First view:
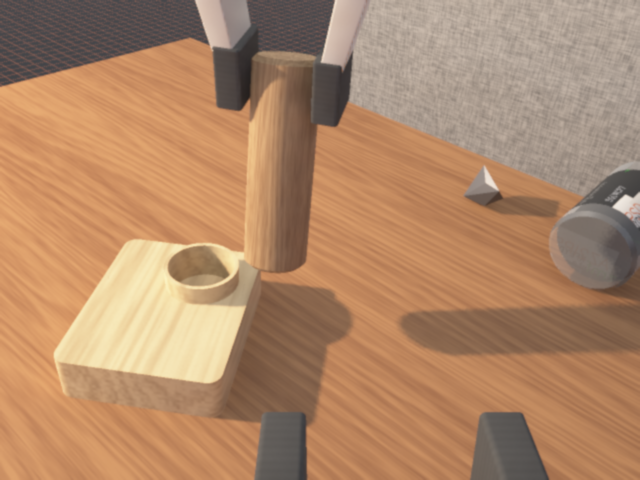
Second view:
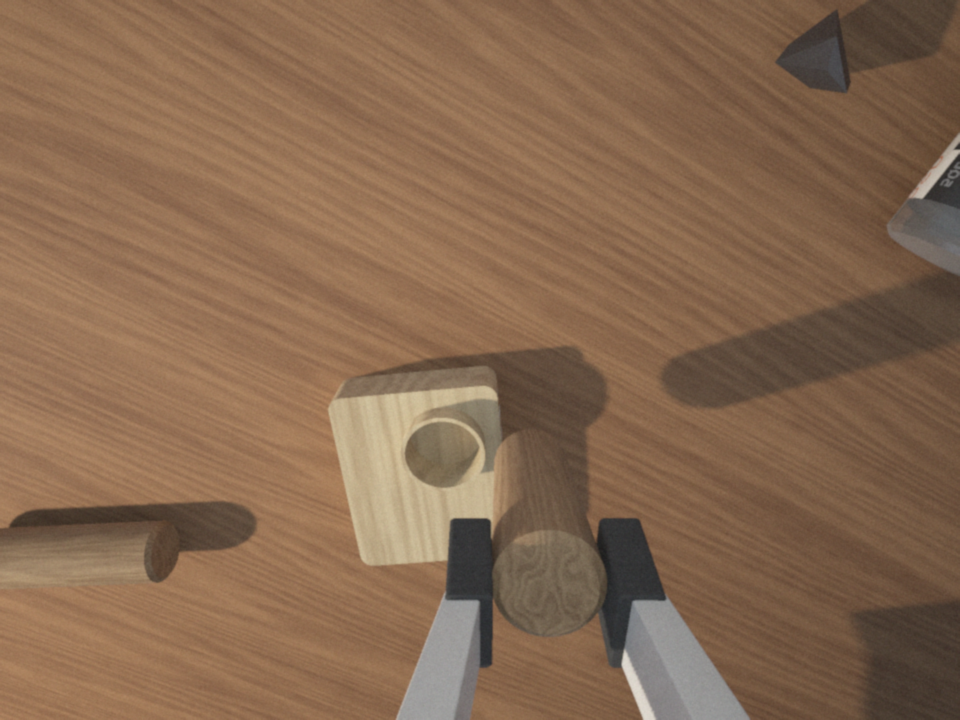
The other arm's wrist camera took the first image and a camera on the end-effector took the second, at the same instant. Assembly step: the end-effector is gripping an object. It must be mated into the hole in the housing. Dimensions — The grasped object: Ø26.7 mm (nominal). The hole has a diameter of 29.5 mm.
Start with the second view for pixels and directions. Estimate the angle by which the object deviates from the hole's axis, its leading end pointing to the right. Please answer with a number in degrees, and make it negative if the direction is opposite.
1
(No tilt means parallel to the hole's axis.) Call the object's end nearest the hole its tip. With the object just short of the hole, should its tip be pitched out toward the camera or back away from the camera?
Out toward the camera
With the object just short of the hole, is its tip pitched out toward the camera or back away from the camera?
Back away from the camera
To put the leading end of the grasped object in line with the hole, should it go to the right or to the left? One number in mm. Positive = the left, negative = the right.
33
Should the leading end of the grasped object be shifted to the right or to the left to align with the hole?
left
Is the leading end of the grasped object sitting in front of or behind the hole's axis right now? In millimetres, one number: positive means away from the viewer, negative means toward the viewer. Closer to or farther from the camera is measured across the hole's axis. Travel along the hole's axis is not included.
-2
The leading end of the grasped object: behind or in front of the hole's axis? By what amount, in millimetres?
2 mm in front
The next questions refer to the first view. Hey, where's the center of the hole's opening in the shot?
(201, 265)
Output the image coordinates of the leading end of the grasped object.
(275, 261)
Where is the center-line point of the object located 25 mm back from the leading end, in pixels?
(278, 206)
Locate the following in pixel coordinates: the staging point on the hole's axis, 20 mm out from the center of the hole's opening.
(198, 227)
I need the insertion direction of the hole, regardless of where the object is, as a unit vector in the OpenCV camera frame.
[-0.06, 0.81, 0.58]
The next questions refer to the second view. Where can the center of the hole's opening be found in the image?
(442, 455)
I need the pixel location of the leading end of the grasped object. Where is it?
(530, 462)
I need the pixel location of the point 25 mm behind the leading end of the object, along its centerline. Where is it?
(534, 488)
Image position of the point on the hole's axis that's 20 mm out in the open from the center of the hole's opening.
(438, 485)
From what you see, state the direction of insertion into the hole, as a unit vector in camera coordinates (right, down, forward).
[0.02, -0.37, 0.93]
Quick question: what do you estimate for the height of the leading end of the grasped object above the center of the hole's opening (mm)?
8
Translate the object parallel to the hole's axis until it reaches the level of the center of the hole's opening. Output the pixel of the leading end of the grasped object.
(528, 451)
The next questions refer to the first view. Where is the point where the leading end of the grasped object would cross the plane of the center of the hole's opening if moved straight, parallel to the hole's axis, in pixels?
(274, 276)
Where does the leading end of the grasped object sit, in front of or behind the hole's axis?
in front
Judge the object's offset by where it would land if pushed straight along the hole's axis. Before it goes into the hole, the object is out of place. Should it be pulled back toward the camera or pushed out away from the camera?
Pushed out
